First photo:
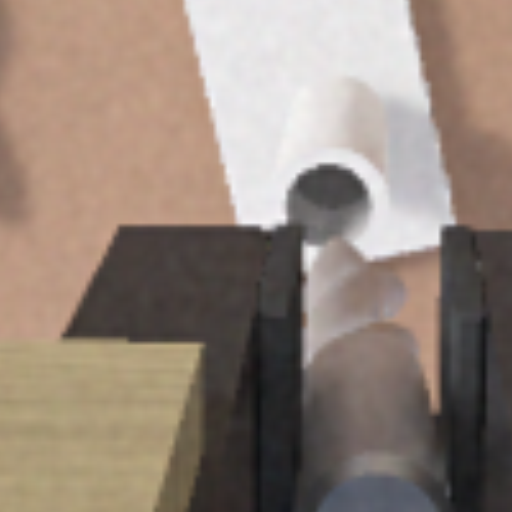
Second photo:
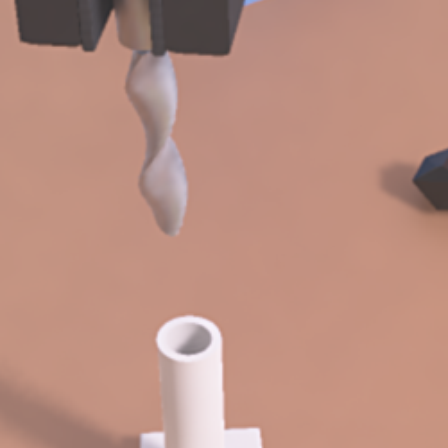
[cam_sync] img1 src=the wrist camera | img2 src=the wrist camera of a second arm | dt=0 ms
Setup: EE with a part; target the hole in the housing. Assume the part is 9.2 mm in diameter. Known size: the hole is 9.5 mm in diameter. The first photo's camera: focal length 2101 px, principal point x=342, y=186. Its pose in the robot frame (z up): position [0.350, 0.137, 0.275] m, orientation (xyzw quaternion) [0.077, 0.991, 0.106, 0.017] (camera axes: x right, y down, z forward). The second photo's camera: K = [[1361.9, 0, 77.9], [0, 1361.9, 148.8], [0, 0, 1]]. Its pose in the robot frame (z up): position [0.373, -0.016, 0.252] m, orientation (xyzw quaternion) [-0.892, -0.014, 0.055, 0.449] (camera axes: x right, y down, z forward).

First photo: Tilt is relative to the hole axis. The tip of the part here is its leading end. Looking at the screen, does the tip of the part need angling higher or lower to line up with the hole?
Higher

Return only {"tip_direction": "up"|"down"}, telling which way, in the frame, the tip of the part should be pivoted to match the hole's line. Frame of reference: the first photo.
{"tip_direction": "up"}

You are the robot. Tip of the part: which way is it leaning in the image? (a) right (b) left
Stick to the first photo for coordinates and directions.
b

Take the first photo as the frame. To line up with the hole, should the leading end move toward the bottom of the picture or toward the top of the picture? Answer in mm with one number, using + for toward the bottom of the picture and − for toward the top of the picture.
-0.1
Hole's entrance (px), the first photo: x=328, y=206
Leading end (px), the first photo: x=354, y=280
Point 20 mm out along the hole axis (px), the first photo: x=323, y=251
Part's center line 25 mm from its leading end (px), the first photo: x=359, y=337
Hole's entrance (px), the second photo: x=188, y=338
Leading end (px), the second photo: x=166, y=220
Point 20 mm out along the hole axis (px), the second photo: x=185, y=265
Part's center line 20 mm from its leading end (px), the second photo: x=157, y=141
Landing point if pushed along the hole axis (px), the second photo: x=173, y=336
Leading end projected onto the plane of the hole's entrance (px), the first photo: x=357, y=207

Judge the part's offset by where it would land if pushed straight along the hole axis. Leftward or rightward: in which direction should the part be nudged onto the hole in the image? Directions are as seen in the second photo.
Rightward

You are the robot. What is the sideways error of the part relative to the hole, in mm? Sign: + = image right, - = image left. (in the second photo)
-3.1 mm
